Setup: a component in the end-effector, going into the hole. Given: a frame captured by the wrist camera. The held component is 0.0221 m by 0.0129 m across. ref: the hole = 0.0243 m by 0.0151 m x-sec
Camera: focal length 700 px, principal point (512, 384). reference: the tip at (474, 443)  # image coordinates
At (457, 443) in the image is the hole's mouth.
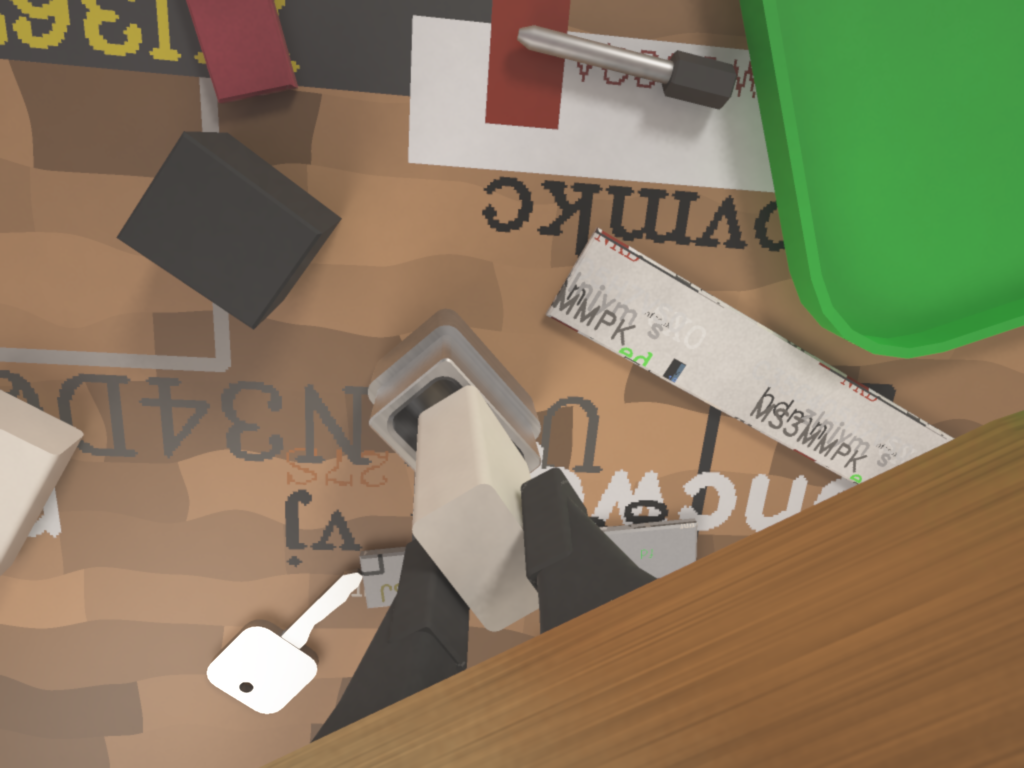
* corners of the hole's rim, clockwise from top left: (385, 424), (445, 375), (525, 462), (467, 507)
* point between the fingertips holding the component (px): (495, 527)
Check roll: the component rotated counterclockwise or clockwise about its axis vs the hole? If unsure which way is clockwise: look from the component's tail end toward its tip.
clockwise
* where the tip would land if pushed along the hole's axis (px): (474, 442)
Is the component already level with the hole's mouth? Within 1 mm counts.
yes
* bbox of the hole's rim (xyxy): [385, 375, 525, 507]
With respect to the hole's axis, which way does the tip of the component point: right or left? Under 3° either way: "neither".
neither
